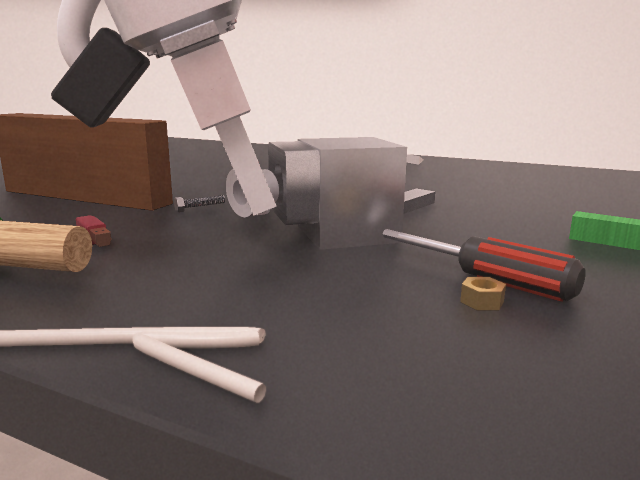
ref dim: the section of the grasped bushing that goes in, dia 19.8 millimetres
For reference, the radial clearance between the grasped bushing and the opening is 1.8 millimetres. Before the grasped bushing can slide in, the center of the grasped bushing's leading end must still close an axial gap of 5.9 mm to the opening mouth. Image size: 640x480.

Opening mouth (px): x=278, y=184
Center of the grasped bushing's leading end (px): x=267, y=186
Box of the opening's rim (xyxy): [274, 163, 283, 205]
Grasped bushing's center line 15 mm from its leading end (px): x=245, y=191
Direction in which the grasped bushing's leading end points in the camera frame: [0.72, -0.23, 0.66]
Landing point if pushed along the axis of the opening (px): x=278, y=186
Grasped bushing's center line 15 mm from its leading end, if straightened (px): x=240, y=188

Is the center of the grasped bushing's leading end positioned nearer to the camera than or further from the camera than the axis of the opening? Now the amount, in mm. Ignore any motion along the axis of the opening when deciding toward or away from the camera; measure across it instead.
Can't tell exactly from this view: somewhere between 4 mm nearer and 8 mm further. I'd look again from closer, or from another side.

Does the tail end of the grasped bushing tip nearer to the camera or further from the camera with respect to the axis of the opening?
Nearer

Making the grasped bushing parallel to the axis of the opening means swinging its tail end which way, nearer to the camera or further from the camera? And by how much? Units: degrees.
Further, 27 degrees

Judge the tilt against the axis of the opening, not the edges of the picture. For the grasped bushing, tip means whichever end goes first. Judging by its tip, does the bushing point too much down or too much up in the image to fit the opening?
up

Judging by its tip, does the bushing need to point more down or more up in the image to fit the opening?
down
